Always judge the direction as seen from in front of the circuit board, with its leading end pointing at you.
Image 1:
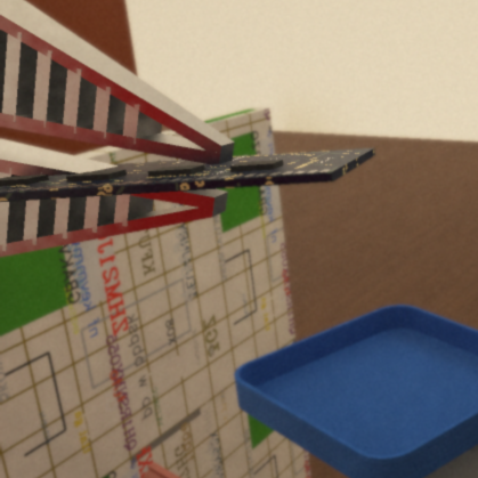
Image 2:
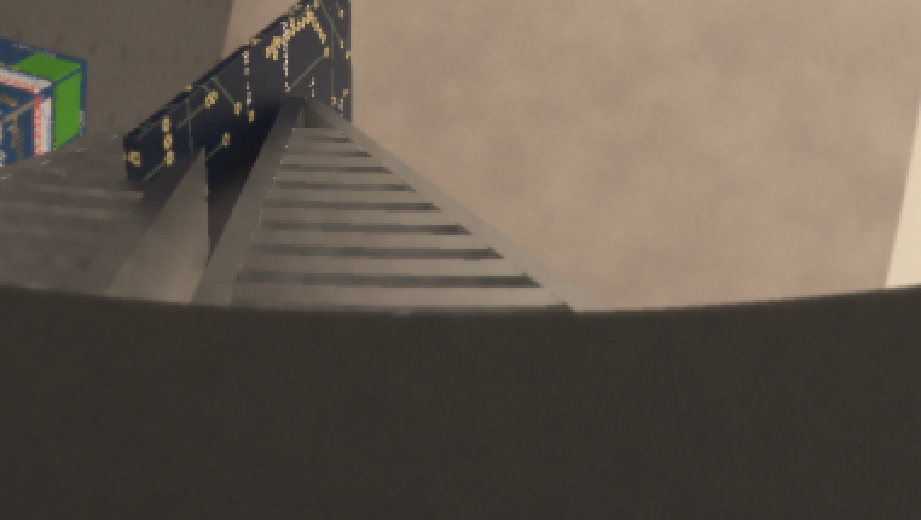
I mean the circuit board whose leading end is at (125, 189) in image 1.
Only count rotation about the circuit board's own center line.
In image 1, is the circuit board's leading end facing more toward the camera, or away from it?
toward
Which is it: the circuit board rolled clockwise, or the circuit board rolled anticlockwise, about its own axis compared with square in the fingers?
anticlockwise
